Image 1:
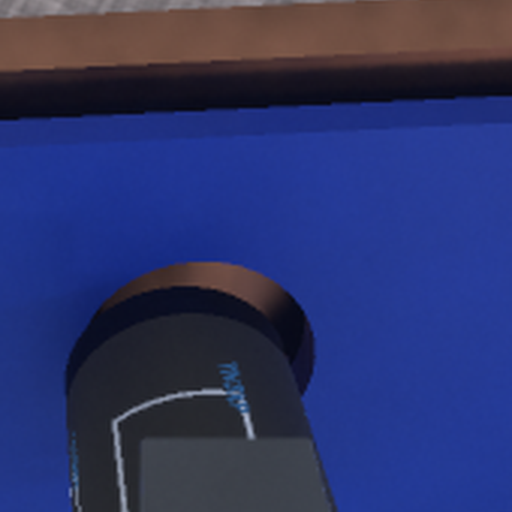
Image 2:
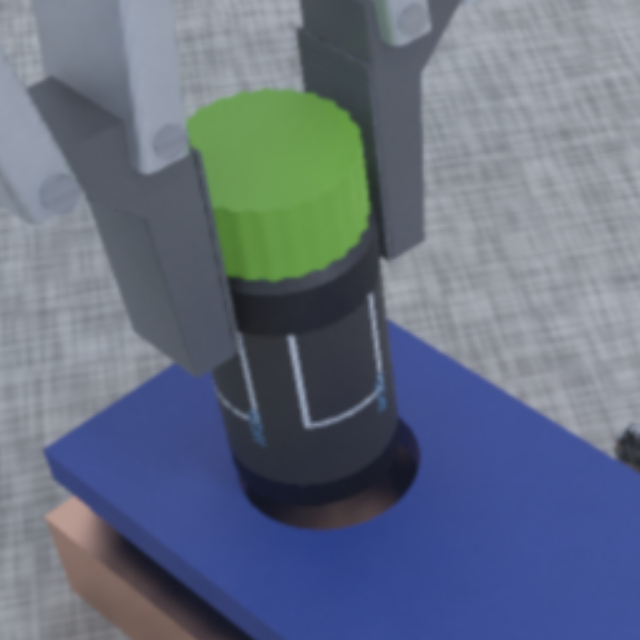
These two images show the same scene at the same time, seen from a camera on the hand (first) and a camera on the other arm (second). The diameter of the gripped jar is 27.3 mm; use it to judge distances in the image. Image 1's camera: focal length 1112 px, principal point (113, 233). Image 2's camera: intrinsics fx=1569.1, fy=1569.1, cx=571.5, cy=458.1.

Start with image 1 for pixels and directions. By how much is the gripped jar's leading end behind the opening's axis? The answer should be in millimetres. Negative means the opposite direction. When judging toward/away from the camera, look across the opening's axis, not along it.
-1
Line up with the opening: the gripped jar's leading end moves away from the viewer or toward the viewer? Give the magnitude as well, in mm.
1 mm away
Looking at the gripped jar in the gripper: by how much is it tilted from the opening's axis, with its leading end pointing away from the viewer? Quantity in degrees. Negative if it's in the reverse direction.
-3
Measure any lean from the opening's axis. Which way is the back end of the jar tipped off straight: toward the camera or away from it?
The back end is tipped away from the camera.
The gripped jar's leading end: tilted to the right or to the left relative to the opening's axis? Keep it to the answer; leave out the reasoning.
left
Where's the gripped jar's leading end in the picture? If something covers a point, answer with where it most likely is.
(173, 366)
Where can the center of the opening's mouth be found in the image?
(196, 362)
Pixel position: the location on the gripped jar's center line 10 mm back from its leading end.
(184, 420)
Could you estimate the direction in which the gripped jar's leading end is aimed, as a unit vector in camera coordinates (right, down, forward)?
[-0.08, -0.53, 0.84]
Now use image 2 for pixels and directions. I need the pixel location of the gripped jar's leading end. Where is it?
(317, 448)
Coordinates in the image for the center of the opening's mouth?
(329, 461)
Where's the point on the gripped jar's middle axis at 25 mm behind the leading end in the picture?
(298, 341)
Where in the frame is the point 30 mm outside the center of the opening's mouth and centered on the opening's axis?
(307, 323)
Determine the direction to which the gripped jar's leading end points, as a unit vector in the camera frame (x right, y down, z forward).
[-0.01, 0.64, 0.77]
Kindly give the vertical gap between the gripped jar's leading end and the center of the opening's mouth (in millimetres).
1
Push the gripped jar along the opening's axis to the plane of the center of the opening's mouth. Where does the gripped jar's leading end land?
(318, 452)
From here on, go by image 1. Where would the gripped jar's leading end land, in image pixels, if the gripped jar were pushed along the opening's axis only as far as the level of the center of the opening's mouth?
(173, 362)
